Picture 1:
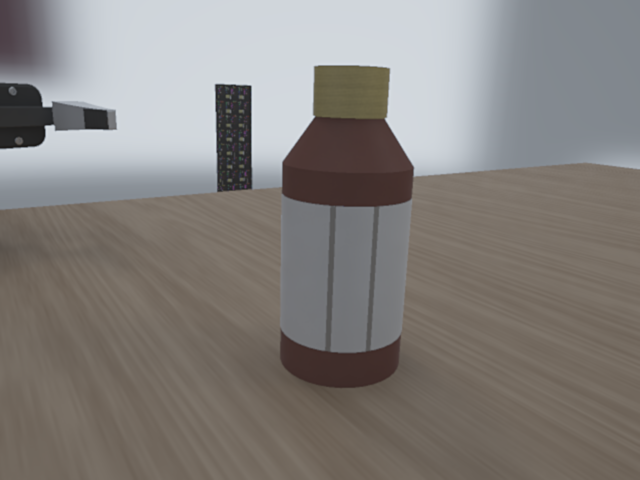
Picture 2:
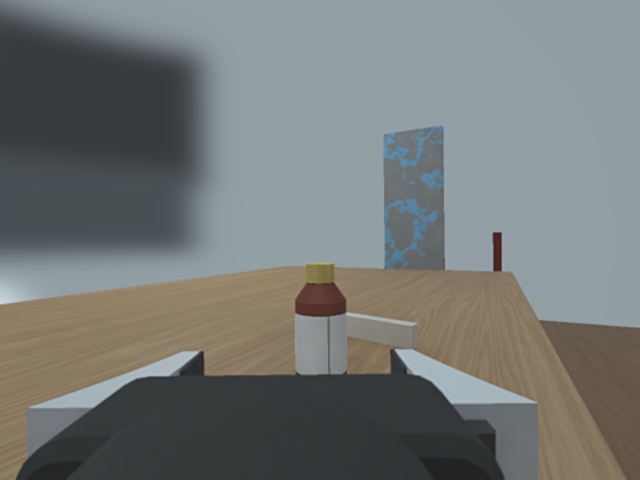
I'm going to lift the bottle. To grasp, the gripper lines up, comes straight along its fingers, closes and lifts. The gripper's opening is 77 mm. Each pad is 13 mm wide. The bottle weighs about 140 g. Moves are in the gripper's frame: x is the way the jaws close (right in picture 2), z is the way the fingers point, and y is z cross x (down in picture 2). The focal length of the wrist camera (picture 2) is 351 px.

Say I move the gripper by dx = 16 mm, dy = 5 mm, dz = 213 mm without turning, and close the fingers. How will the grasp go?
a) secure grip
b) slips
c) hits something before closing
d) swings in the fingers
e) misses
a

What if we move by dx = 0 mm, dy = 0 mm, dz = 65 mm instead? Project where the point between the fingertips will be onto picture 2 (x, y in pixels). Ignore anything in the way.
(304, 326)

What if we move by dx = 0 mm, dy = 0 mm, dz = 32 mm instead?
(301, 342)

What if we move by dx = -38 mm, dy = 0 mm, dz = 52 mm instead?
(235, 333)

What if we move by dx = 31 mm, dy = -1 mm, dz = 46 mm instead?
(359, 333)
